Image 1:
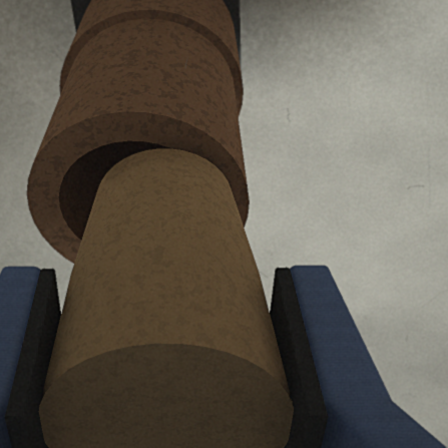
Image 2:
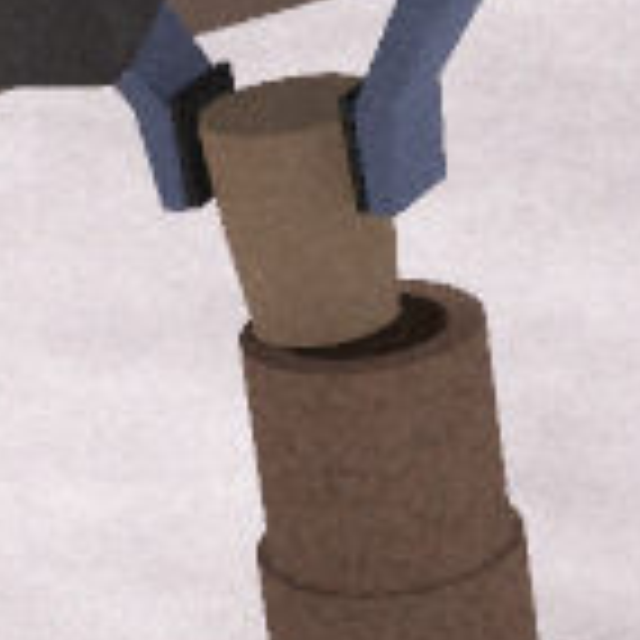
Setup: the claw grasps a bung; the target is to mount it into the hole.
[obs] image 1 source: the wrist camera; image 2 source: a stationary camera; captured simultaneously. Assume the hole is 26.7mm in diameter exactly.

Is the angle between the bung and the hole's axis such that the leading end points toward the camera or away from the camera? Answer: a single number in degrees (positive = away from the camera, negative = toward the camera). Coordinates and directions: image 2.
-1

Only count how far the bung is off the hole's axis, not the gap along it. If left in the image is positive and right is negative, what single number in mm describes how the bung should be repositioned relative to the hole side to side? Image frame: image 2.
-5.1 mm

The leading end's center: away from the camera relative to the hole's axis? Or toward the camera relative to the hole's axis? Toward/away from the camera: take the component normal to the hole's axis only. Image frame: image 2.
away

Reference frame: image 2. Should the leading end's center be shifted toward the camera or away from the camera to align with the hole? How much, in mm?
toward, 0.7 mm

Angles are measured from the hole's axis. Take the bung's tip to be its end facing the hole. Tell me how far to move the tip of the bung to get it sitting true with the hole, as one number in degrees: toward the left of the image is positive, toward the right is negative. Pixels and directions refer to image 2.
2°
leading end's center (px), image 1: (164, 203)
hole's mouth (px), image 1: (137, 205)
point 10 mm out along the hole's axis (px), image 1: (131, 250)
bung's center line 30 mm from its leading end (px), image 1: (165, 381)
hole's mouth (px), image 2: (361, 325)
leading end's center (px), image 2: (327, 318)
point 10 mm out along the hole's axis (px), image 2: (353, 265)
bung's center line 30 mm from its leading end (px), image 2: (293, 134)
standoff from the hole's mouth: 1.7 mm
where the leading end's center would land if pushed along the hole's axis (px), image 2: (328, 328)
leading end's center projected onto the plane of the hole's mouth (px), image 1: (164, 197)

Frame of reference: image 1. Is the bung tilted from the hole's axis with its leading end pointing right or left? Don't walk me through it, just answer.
left

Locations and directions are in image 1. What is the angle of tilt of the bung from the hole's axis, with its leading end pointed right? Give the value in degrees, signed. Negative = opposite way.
-3
